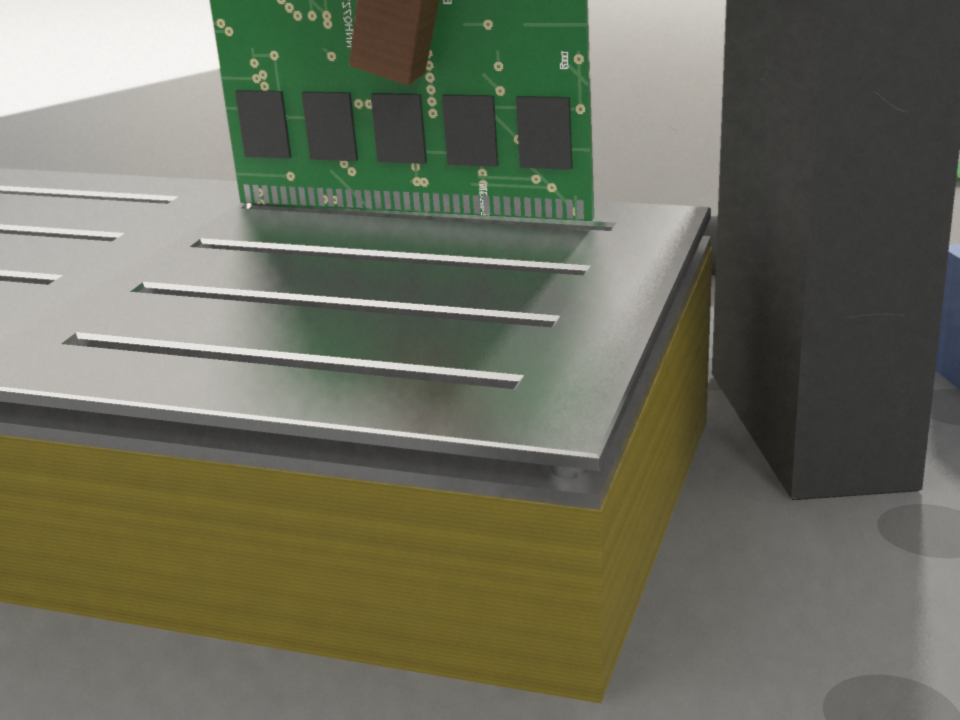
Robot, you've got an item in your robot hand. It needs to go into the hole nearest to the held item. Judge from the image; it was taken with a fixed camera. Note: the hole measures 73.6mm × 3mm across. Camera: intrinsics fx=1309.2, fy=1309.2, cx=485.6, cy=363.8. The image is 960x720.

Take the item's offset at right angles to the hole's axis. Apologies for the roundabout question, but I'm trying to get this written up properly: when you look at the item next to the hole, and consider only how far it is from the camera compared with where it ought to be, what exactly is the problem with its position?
It's too far from the camera
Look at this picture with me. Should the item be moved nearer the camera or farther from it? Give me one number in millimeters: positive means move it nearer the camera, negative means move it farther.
+1.1 mm
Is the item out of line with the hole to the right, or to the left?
left
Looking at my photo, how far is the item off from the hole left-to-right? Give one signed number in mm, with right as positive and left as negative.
-2.2 mm
